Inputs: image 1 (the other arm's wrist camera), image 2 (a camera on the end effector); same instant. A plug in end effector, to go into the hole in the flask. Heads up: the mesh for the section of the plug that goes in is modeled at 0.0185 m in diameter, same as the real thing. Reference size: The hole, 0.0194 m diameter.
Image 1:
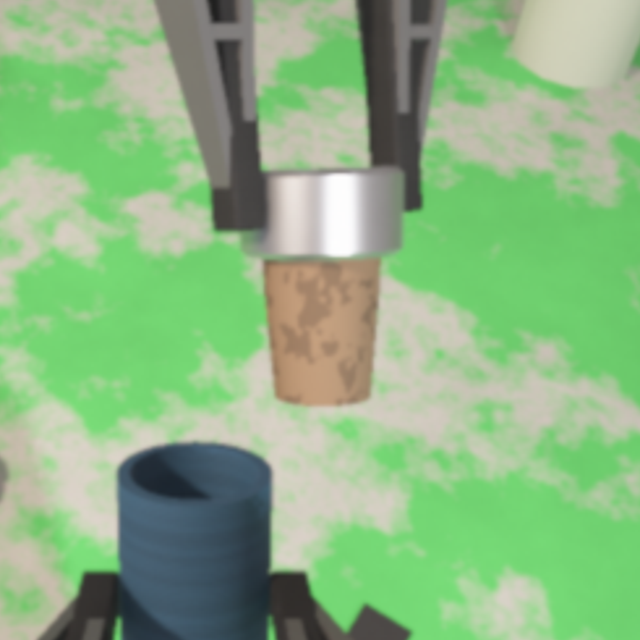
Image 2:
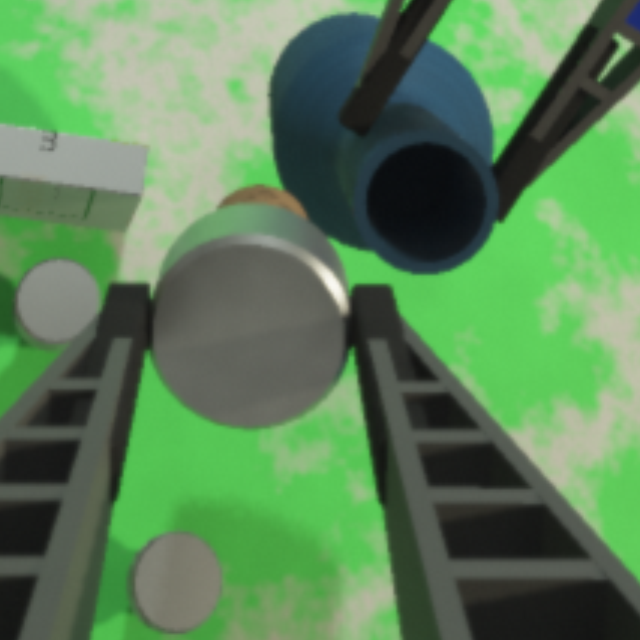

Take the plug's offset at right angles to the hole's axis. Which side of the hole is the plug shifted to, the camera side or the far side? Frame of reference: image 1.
The far side, 18.4 mm.

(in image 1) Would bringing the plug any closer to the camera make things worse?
No

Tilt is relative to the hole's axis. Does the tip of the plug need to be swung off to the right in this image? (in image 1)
No.

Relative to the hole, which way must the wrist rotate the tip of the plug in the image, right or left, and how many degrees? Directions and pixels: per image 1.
Left, 2 degrees

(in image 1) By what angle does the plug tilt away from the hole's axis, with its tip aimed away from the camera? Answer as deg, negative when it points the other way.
-7

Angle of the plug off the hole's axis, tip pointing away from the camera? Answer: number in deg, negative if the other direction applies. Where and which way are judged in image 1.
-7

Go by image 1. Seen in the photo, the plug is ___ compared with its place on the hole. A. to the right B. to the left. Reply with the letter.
A

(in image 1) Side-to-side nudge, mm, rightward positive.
-19.5 mm
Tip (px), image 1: x=322, y=395
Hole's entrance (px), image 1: x=194, y=471
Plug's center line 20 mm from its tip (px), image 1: x=321, y=272
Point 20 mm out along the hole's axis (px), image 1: x=194, y=341
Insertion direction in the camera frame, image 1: [0.00, 0.96, 0.27]
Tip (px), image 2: x=259, y=233
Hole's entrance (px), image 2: x=426, y=202
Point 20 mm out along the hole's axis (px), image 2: x=446, y=232
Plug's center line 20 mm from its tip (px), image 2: x=254, y=284
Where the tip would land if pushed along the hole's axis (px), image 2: x=259, y=224
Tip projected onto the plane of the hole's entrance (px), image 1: x=321, y=428

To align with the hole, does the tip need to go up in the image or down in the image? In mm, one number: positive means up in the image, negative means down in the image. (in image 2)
3.5

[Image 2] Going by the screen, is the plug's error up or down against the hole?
The error is down on the screen.
